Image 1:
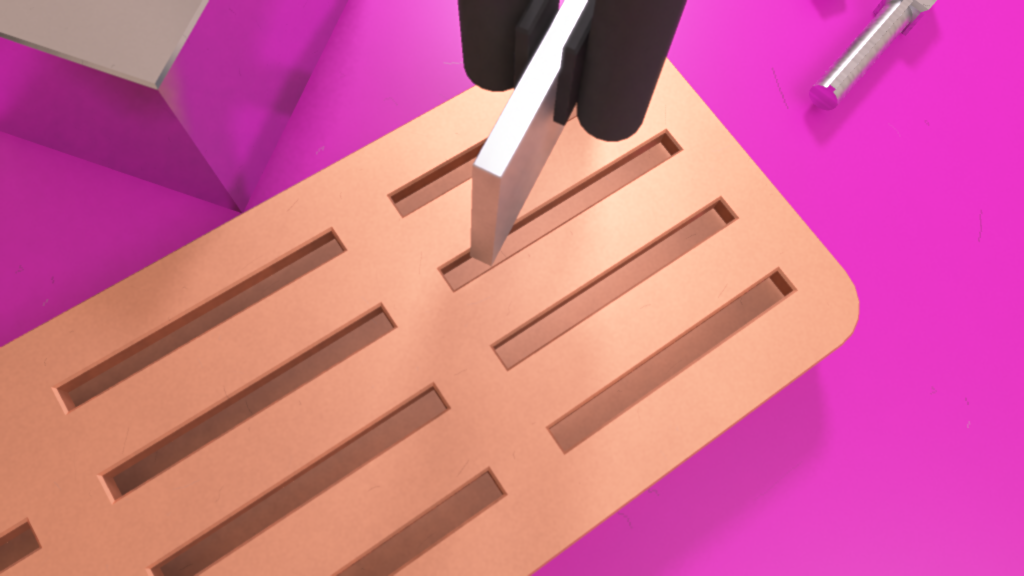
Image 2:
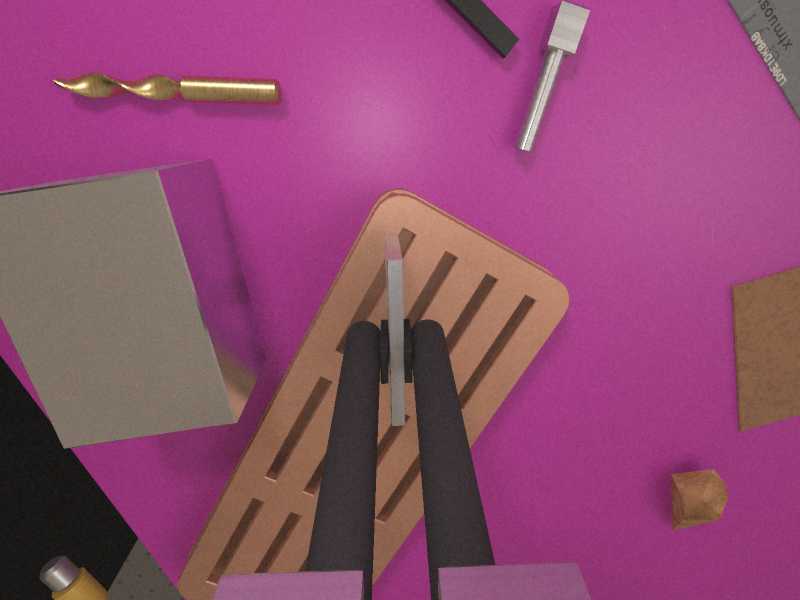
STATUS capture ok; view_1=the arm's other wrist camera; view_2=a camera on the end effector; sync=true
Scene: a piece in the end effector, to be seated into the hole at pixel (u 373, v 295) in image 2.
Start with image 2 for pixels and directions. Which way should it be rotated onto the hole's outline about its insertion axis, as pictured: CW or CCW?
CW
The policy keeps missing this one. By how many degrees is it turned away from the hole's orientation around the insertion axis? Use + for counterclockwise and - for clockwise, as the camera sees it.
30.0°
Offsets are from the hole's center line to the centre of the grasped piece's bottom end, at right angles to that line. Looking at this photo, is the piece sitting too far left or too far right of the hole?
It's sitting too far right.
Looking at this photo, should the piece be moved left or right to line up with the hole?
It should be moved left.
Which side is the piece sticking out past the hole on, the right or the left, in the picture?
right
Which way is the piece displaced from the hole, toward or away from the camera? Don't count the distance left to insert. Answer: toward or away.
away
